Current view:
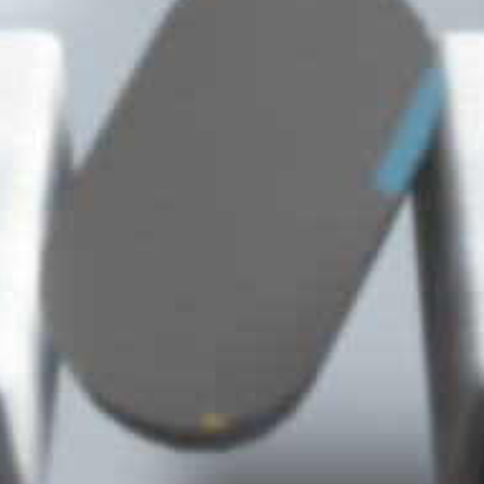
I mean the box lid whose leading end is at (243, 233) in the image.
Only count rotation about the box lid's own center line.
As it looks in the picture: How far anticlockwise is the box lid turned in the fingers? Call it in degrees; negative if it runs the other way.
-26
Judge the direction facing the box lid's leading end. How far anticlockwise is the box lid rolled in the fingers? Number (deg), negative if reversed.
26
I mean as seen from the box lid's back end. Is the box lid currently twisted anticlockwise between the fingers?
no
